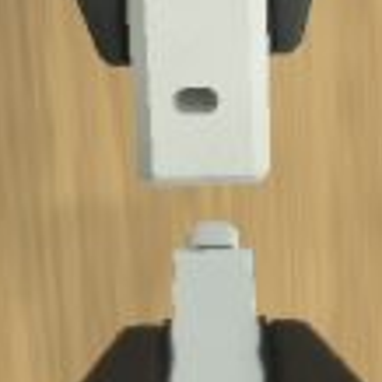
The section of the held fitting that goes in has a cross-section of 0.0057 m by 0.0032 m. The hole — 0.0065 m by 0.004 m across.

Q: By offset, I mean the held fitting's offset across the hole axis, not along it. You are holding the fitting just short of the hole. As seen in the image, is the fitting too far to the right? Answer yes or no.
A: Yes

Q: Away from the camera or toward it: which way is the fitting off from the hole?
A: toward

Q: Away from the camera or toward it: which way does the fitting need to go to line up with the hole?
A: away
